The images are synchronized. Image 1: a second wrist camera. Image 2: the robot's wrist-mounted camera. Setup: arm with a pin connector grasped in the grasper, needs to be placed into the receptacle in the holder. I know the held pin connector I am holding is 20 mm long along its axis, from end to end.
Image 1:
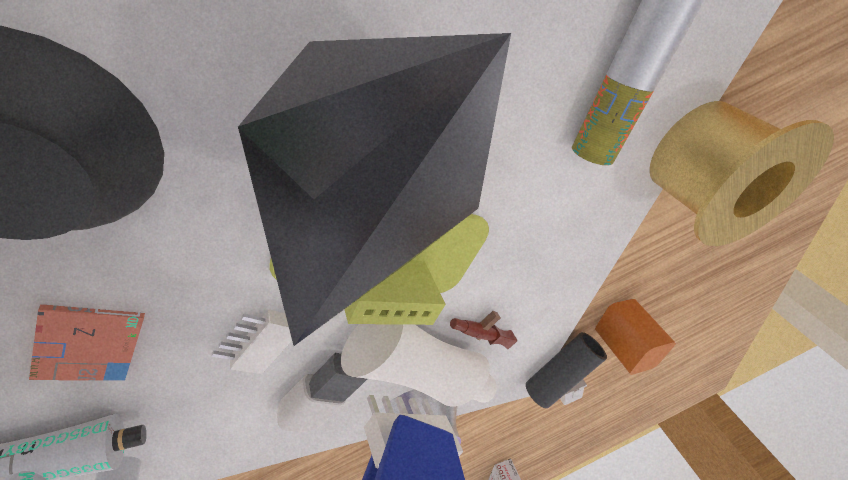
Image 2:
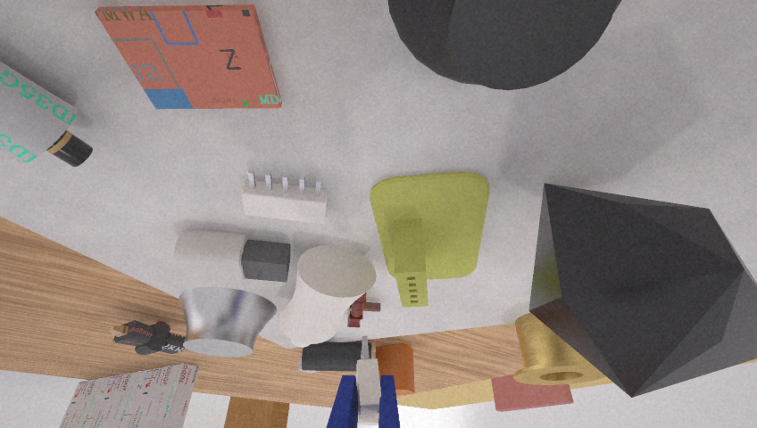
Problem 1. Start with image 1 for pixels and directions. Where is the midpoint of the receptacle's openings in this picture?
[399, 313]
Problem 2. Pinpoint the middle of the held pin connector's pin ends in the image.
[398, 398]
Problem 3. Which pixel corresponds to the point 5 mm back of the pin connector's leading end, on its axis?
[403, 412]
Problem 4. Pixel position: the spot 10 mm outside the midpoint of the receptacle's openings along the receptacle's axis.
[408, 339]
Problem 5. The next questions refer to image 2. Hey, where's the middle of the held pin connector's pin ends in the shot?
[363, 346]
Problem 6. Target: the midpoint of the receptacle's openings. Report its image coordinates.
[413, 291]
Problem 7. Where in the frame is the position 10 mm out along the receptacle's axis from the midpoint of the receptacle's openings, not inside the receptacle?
[414, 318]
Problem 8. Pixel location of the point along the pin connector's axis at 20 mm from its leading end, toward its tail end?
[369, 413]
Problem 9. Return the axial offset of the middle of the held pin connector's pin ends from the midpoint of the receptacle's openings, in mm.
18.7 mm
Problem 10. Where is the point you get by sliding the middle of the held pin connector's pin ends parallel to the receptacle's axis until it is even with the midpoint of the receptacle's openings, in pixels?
[365, 294]
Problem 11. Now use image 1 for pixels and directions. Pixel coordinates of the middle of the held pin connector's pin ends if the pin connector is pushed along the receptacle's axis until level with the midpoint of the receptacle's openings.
[382, 348]
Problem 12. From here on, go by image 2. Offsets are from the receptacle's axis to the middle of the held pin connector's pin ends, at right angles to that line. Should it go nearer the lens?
Yes
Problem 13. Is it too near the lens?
No
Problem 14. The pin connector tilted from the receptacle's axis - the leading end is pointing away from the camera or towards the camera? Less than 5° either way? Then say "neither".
neither
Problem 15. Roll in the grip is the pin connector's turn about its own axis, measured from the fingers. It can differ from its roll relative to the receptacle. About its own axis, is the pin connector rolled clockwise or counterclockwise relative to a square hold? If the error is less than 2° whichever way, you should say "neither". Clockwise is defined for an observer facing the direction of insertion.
clockwise
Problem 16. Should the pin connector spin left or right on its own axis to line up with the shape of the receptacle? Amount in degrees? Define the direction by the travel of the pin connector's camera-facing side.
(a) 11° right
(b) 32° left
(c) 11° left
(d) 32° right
c
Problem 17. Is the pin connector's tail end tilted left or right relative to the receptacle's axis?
right
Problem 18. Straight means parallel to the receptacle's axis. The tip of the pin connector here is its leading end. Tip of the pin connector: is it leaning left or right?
Left.
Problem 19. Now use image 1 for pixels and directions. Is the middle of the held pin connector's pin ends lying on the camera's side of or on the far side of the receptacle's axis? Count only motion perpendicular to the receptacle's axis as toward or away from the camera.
far side
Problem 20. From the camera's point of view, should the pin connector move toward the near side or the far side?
Toward the near side.
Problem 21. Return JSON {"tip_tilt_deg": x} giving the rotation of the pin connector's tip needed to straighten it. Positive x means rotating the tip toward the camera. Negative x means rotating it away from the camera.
{"tip_tilt_deg": 6}
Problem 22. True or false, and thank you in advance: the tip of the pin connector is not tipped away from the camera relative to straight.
False
